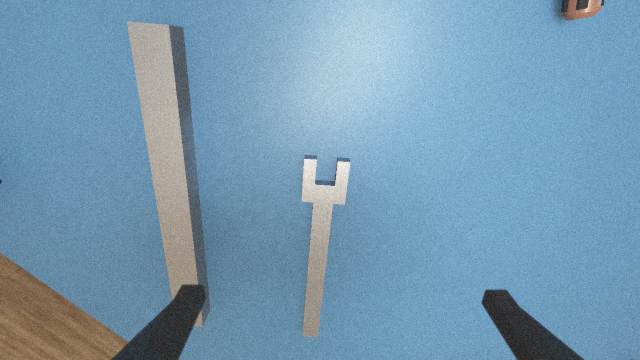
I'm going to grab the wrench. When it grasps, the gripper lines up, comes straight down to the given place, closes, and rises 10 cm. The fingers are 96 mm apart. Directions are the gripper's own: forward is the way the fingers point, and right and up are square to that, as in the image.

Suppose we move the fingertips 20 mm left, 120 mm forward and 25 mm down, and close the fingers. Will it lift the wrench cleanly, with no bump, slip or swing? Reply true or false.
false

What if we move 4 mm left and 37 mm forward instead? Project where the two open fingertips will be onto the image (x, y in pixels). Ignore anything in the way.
[224, 231] and [433, 235]

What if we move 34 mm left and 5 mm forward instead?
[113, 280] and [381, 284]
